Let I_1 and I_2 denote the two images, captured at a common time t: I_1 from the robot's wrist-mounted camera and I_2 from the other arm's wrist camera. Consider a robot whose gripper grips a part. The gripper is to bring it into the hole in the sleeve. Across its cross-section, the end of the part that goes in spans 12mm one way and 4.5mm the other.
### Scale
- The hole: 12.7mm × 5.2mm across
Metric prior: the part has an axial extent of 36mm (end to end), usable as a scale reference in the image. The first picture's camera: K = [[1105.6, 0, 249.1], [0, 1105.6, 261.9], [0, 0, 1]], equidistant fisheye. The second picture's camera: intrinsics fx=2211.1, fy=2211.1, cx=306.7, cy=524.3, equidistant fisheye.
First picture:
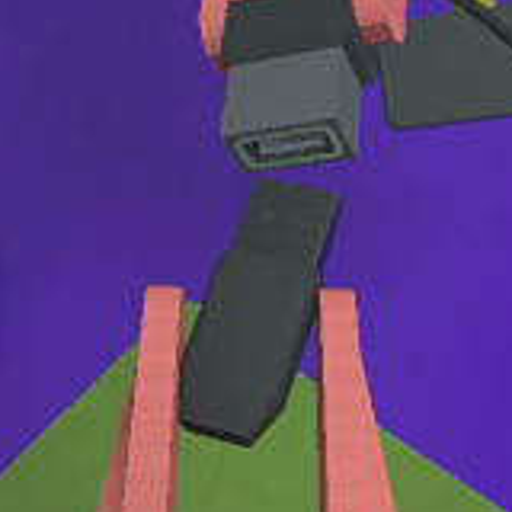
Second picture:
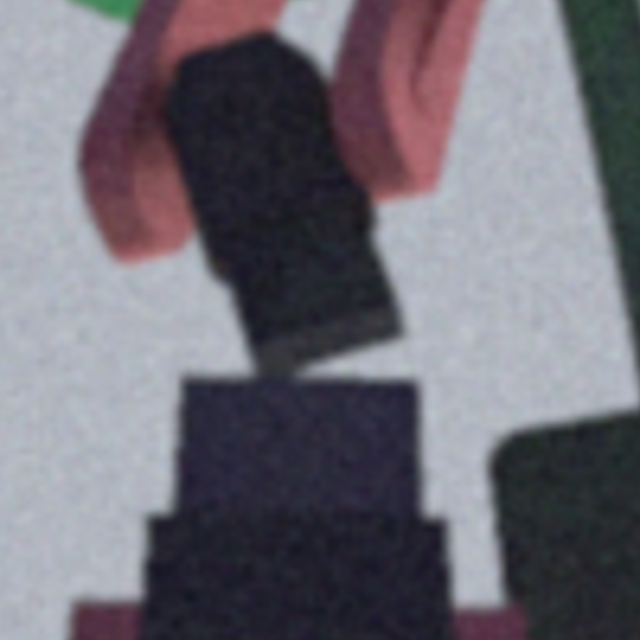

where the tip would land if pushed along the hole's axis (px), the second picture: [328, 413]
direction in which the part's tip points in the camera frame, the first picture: [0.32, -0.86, 0.40]
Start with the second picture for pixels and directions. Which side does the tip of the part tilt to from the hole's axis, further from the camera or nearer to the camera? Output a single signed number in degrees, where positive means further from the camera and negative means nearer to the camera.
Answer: 1
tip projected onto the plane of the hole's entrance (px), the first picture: [304, 149]
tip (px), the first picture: [300, 192]
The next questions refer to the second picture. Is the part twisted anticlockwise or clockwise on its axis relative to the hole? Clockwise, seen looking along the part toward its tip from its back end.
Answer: clockwise
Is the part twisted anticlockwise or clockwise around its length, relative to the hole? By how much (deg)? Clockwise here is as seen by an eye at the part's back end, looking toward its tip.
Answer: clockwise, 12°
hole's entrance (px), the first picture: [288, 147]
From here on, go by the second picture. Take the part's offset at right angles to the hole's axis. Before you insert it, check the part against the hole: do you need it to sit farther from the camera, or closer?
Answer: Farther
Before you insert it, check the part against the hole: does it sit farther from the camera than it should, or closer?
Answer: Closer
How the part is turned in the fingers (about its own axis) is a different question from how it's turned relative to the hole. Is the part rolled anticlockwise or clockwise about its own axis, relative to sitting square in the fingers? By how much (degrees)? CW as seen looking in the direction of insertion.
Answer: anticlockwise, 12°
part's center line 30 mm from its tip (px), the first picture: [229, 391]
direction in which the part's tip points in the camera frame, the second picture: [0.23, 0.73, -0.64]
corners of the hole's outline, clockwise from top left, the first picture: [240, 143], [325, 129], [337, 151], [254, 164]
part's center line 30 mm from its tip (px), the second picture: [244, 102]
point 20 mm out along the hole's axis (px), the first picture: [275, 269]
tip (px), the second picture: [328, 343]
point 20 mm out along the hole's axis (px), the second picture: [301, 242]
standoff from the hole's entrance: 7.4 mm
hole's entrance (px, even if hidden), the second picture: [299, 422]
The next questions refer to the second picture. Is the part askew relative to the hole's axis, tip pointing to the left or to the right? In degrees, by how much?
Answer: right, 14°
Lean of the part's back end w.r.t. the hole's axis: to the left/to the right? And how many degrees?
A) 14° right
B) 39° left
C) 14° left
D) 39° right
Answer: C
